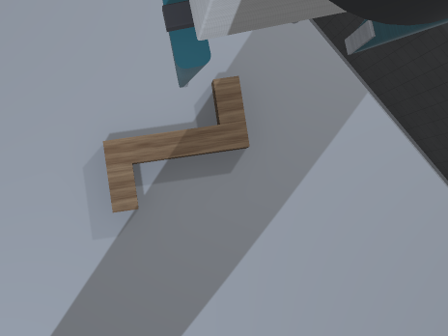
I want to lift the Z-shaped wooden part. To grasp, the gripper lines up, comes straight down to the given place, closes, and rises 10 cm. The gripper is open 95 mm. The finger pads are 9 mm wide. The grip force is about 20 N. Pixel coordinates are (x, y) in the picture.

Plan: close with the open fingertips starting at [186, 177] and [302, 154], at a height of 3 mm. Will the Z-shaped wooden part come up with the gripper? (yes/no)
no
